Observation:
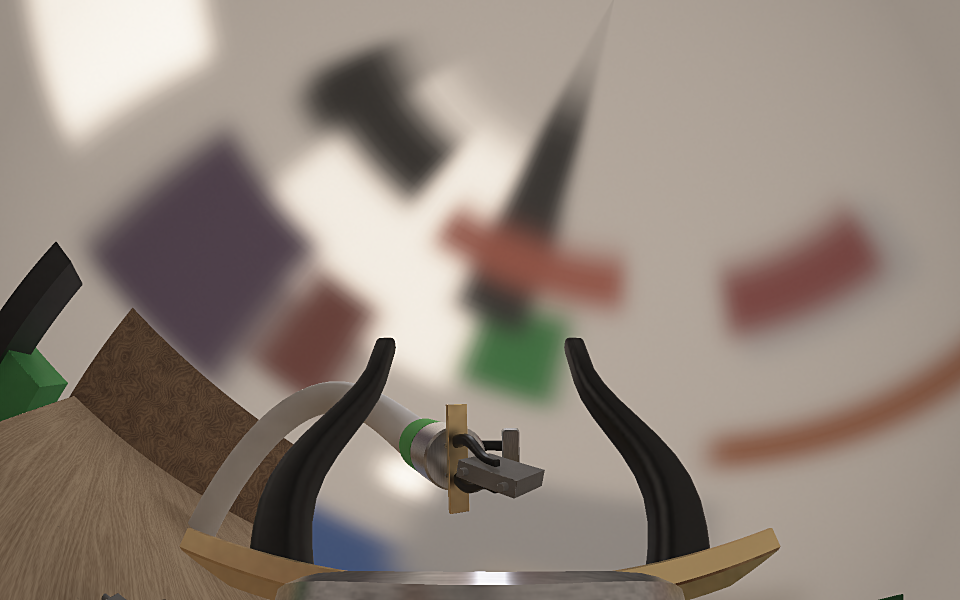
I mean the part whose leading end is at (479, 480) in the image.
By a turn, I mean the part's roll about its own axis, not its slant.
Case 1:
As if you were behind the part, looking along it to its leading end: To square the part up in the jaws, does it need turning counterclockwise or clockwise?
clockwise
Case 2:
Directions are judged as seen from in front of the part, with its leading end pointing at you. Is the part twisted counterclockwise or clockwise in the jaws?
clockwise
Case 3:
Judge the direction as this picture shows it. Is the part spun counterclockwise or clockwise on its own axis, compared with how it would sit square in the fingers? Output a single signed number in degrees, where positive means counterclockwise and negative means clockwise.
-11
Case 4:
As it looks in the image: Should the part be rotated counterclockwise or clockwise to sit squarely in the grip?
counterclockwise
